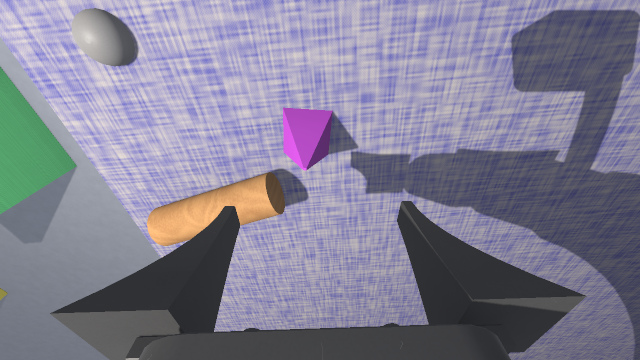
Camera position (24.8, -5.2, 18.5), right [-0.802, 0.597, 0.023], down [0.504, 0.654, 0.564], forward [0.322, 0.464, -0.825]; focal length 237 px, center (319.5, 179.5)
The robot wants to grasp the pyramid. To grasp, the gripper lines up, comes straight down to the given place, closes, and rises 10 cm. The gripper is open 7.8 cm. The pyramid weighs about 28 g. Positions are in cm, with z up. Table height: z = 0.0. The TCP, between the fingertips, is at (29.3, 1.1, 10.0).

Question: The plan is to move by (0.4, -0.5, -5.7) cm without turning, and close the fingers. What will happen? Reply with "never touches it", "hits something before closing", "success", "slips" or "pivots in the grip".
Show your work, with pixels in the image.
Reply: Open fingertips: (250, 156) and (365, 153)
Their height above the table: 4.2 cm
Way in: clear.
The fingers overlap it by 1.6 cm from their tips.
Width at the pads: 1.2 cm
Once gripped, the pads press on it about 20° from head-on.
Weight: about 28 g
Center of mass: (306, 140), 0.0 cm horizontally from the middle of where it's gripped
The pads can hold that.
Answer: success

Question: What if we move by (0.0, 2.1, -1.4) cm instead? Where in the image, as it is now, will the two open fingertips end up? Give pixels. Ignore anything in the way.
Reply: (271, 219) and (407, 215)
